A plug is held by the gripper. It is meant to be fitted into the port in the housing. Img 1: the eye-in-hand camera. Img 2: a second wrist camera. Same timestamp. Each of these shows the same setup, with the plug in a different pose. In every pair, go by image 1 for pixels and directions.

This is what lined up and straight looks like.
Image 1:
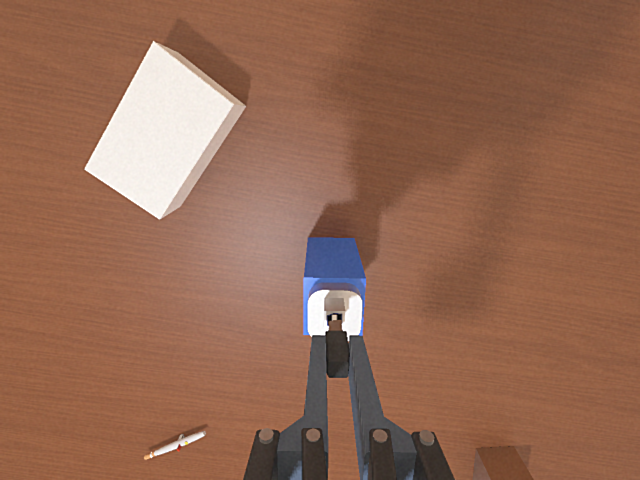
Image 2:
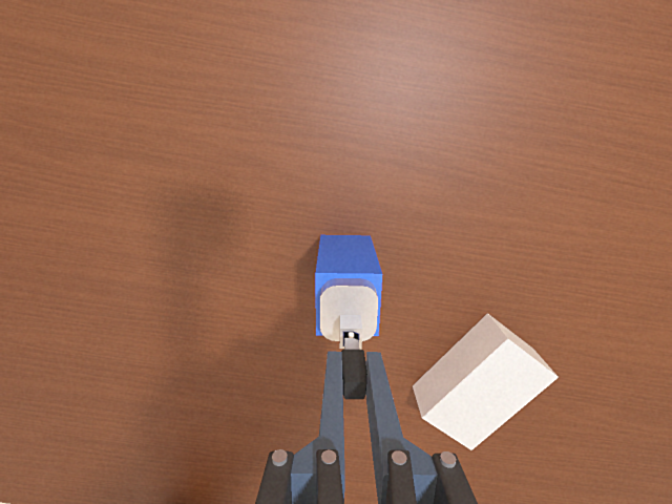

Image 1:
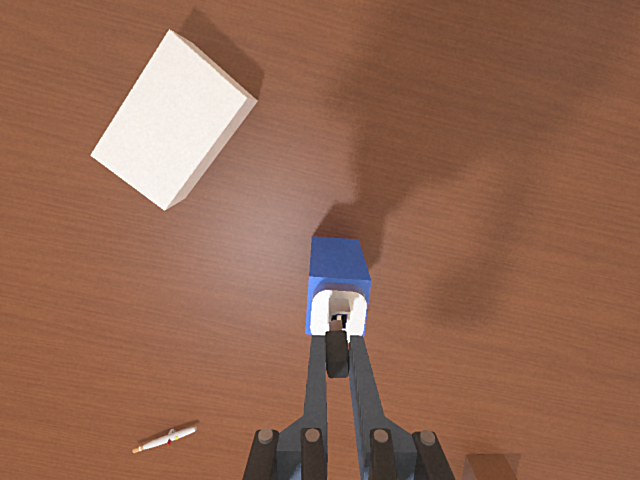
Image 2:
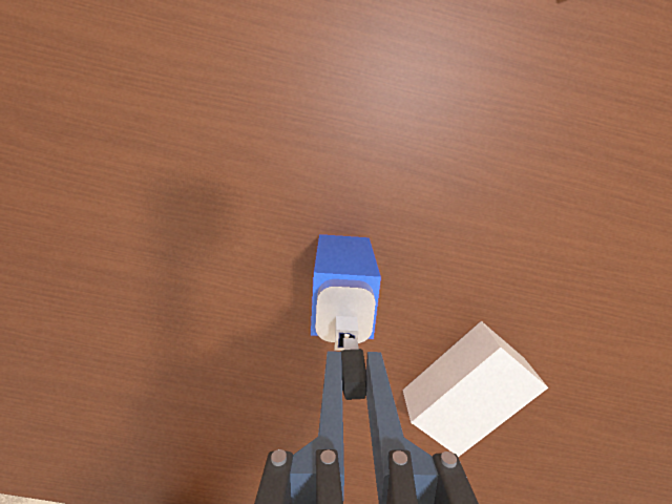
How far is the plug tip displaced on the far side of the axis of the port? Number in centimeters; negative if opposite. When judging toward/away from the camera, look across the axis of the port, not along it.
0.02

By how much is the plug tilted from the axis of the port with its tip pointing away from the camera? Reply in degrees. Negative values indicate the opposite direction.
0
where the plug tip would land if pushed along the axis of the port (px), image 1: [335, 321]
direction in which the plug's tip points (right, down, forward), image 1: [0.01, -0.33, 0.94]
